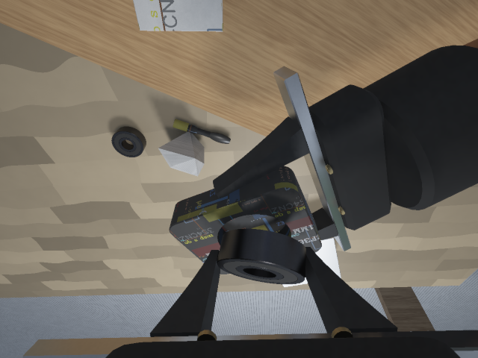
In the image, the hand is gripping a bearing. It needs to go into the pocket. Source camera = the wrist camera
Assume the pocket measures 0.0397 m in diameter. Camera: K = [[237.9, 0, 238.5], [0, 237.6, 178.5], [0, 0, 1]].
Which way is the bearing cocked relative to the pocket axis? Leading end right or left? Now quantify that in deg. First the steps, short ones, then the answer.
Leading end at (263, 245)
10 mm back along its center line: (260, 267)
If it were straight, that would be at (264, 265)
The difference has a component of 4.8 px left
At about 2.25 px/mm, that's 4.8 / 2.25 = 2.1 mm
Its rear end leans asin(2.1 / 10) = 12° that way, so its leading end points right
So: right, 12 degrees

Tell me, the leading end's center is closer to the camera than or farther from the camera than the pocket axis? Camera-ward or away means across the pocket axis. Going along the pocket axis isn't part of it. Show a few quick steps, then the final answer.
Leading end at (263, 245), pocket at (254, 238)
Gap along the axis ≈ 11.5 mm
Pushed straight in, it lands at (261, 225)
Its miss has a component of 12.0 px closer to the camera
Scale that way ≈ 1.14 px/mm
Offset = 12.0 / 1.14 = 10.5 mm
So: closer

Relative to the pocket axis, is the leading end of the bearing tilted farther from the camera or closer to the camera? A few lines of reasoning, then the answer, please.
If it were straight, the bearing would be seen about 57° from end-on
It's seen about 72° from end-on
Its rear end leans 72 - 57 = 15° farther from the camera, so its leading end points closer to the camera
So: closer
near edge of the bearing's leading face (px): (259, 229)
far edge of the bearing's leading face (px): (265, 257)
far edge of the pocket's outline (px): (256, 257)
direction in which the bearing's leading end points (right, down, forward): [0.18, -0.82, 0.54]
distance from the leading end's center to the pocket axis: 11.3 mm
